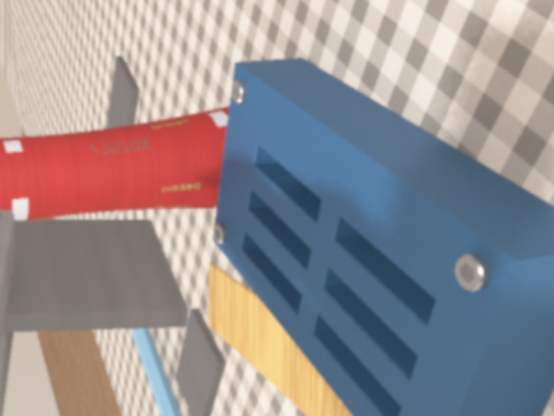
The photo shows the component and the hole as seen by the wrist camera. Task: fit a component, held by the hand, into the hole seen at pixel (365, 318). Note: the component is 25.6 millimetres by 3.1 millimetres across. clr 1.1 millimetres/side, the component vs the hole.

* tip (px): [167, 268]
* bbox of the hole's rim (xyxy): [322, 266, 416, 379]
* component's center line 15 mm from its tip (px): [71, 269]
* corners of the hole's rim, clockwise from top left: [327, 266], [416, 356], [409, 379], [322, 288]
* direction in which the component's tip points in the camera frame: [0.99, 0.00, 0.15]
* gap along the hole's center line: 42 mm
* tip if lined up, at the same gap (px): [151, 354]
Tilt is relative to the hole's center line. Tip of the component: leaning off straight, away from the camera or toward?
Toward
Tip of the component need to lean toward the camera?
No
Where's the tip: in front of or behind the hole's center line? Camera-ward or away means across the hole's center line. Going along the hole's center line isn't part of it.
in front
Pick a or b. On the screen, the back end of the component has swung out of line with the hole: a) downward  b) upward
b
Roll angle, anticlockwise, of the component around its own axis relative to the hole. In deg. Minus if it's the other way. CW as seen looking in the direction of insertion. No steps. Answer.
0
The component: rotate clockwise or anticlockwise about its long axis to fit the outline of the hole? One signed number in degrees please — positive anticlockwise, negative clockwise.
0
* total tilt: 8°
